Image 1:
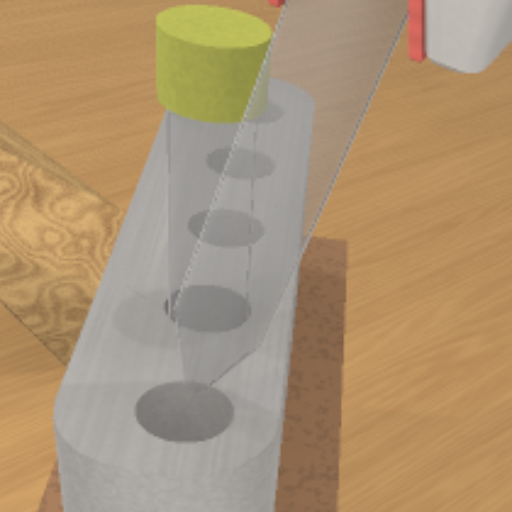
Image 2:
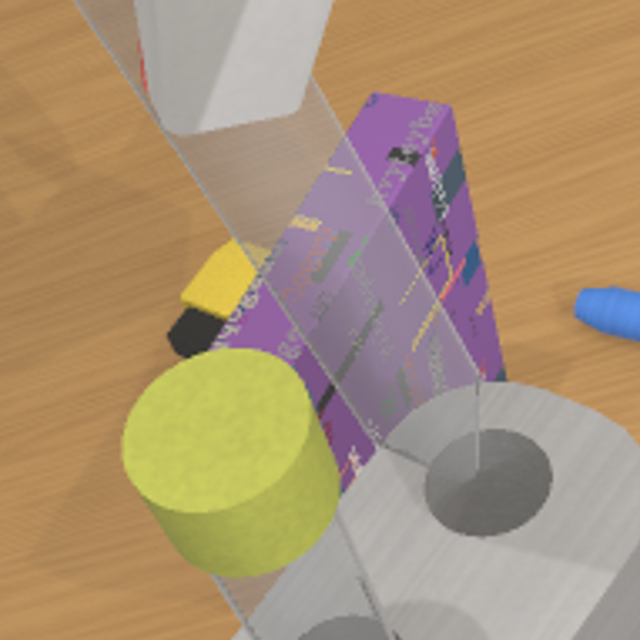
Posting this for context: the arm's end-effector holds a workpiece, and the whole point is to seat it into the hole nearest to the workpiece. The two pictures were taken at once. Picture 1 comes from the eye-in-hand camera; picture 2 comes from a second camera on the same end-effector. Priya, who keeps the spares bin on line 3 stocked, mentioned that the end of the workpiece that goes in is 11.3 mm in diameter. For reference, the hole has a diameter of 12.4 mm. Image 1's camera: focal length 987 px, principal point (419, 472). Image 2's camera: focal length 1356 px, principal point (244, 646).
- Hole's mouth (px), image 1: (185, 411)
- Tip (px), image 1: (195, 384)
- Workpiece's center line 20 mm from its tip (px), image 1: (247, 256)
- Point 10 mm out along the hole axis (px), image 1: (185, 347)
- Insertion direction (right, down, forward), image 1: [-0.16, 0.73, 0.66]
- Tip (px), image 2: (464, 470)
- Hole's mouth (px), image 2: (487, 482)
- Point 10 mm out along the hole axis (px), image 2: (472, 422)
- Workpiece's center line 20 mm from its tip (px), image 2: (374, 324)
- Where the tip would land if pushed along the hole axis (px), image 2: (469, 489)
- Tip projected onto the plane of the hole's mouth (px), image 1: (195, 404)
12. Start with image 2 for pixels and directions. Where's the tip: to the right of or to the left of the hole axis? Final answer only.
Left
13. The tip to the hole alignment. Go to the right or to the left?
Right
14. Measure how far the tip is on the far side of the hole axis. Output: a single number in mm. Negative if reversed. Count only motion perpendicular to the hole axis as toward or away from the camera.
-0.3
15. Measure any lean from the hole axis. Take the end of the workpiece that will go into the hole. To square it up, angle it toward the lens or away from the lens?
Away from the lens
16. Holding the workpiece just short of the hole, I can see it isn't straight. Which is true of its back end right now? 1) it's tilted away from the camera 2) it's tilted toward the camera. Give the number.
1
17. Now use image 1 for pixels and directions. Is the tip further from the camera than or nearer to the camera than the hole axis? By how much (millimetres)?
Further, 1.3 mm
